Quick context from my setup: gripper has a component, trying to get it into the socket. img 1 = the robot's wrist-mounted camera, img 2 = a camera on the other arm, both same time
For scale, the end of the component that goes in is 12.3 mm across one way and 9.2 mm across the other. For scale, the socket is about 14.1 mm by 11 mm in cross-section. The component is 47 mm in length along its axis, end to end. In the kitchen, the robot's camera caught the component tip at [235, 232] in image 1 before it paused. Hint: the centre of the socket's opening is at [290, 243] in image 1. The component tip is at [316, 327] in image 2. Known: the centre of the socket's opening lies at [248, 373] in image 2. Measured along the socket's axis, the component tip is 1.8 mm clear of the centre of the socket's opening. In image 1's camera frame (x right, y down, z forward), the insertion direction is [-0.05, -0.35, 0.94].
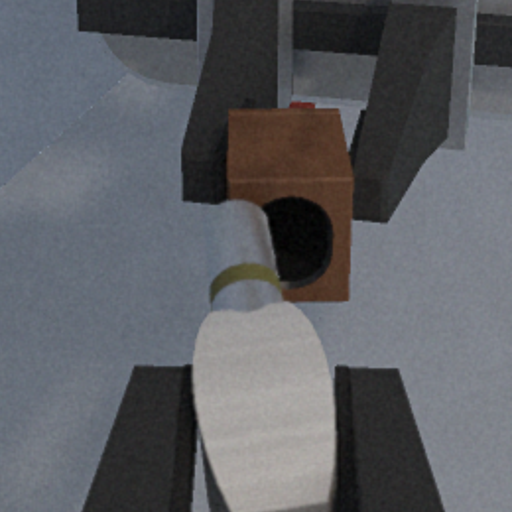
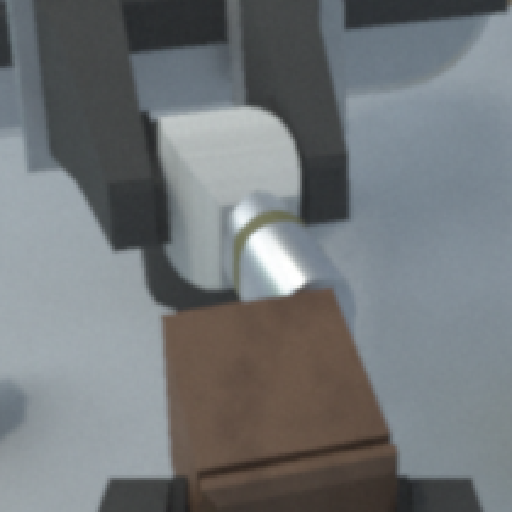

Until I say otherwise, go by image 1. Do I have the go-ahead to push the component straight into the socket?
No. Tilt the component's back end 5 degrees to the left and 10 degrees nearer to the camera, pivoting on its tip. Twist it 4 degrees clockwise, as seen from its back end. Shift the component 8 mm to the right and 4 mm further from the camera. Then guide it straight in.
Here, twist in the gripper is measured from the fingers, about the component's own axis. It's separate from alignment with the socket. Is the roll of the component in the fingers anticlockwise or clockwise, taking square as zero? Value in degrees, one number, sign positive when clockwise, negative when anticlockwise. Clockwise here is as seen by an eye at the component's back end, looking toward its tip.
-4
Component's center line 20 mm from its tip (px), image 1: [251, 340]
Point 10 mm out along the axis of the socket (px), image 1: [293, 284]
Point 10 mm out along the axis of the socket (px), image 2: [229, 310]
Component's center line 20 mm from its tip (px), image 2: [259, 241]
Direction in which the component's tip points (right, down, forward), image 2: [0.33, 0.31, -0.89]
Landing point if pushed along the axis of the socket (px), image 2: [321, 338]
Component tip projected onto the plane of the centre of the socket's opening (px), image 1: [235, 225]
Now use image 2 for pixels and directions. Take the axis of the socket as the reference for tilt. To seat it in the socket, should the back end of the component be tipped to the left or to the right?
right
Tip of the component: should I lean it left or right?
Left.
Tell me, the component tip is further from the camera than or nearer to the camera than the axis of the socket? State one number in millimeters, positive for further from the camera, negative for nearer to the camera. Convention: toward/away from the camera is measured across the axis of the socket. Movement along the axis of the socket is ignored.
-1
